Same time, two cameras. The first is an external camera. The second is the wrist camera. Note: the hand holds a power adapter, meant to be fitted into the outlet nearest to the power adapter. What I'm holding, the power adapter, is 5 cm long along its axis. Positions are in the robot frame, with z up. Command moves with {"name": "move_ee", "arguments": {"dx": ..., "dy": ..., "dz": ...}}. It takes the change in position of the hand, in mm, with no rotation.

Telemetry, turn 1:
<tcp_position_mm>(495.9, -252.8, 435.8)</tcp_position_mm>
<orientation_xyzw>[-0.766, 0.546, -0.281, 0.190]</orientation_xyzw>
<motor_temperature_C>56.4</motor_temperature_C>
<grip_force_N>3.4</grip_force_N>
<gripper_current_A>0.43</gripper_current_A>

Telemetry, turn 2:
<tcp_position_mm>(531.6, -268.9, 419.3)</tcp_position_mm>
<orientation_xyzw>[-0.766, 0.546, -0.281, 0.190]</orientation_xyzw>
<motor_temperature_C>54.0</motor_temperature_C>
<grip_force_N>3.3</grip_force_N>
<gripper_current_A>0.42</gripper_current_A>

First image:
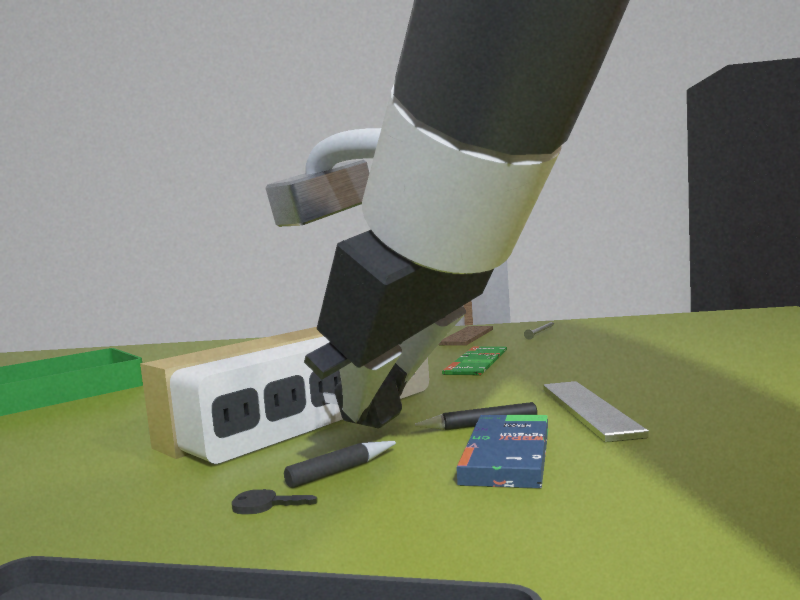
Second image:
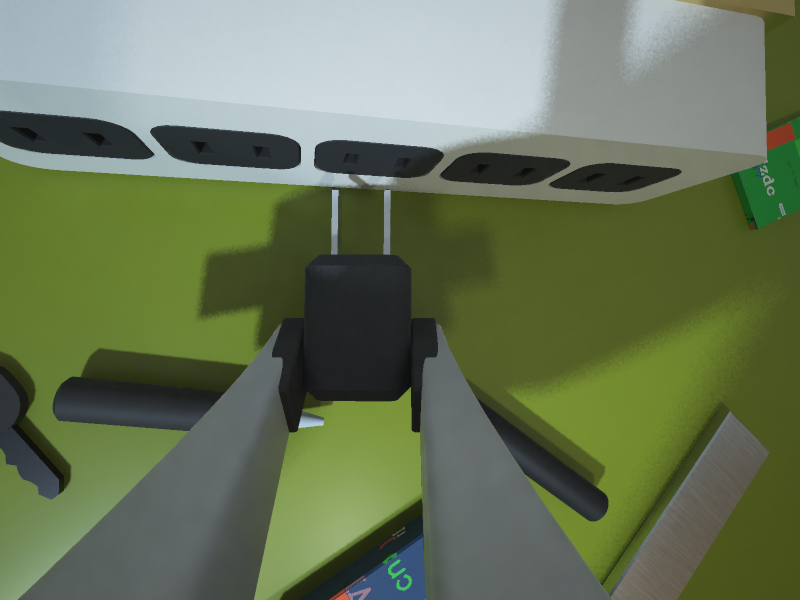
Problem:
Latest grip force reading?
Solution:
3.3 N

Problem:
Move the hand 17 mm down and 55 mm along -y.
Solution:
{"name": "move_ee", "arguments": {"dx": 0.0, "dy": -55.0, "dz": -17.0}}

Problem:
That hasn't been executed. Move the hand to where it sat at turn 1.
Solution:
{"name": "move_ee", "arguments": {"dx": -35.7, "dy": 16.1, "dz": 16.5}}
